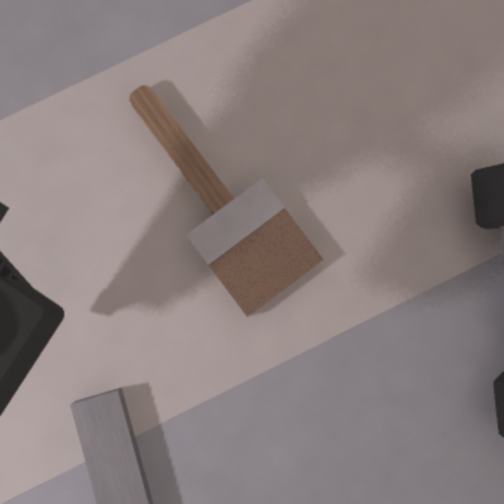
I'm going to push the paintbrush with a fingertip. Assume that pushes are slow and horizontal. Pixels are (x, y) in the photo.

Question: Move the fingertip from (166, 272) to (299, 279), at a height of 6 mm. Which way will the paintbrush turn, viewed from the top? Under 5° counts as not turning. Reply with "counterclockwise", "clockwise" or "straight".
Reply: counterclockwise
